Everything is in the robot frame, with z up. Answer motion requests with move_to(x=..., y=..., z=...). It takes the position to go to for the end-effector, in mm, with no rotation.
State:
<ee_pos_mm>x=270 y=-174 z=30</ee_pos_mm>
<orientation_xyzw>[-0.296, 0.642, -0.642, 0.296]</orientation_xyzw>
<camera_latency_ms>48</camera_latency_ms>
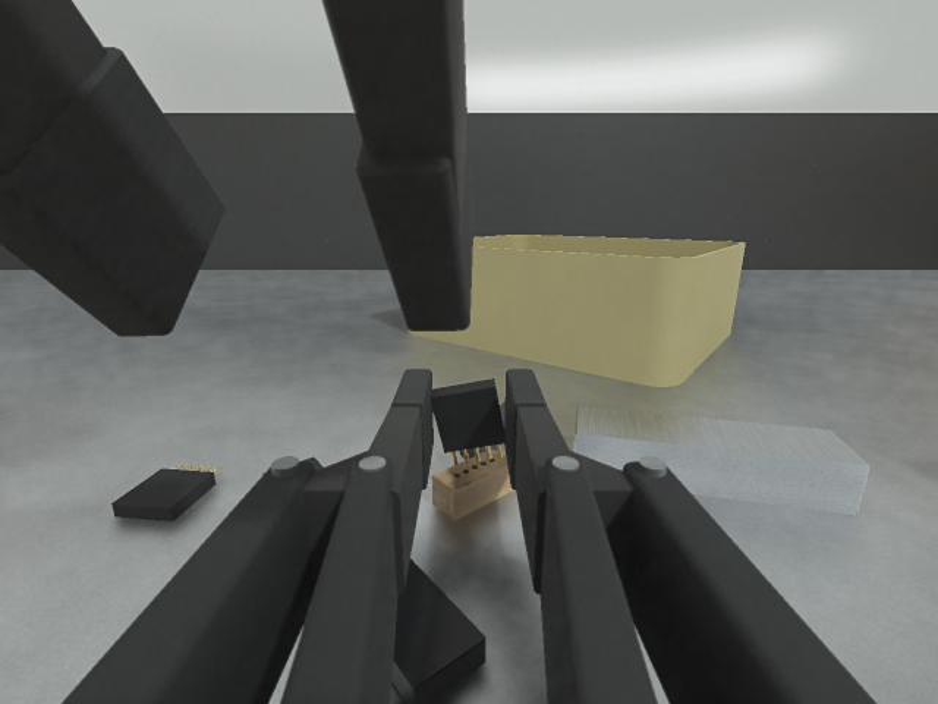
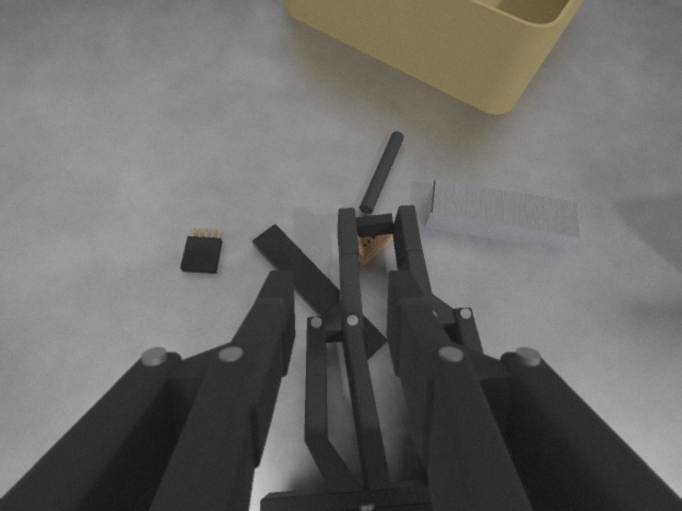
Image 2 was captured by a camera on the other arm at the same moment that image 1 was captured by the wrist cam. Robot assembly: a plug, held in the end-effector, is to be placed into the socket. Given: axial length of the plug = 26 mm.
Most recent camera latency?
48 ms

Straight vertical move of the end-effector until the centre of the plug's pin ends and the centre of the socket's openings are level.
move_to(x=270, y=-174, z=27)

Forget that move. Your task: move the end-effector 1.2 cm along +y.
move_to(x=270, y=-162, z=30)
